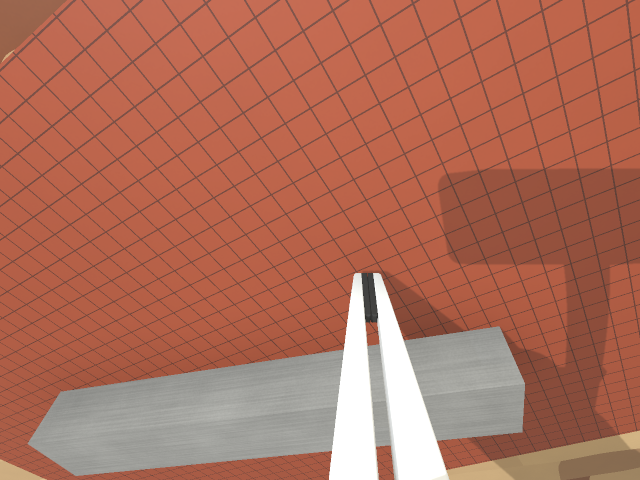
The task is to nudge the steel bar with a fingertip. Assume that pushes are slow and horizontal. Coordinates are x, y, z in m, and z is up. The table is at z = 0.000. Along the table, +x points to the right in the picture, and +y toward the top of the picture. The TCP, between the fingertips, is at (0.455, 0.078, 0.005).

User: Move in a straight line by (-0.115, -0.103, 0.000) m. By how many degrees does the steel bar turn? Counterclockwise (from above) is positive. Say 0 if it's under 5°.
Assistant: 10

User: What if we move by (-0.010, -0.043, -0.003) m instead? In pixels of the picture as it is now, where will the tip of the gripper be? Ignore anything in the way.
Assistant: (337, 342)
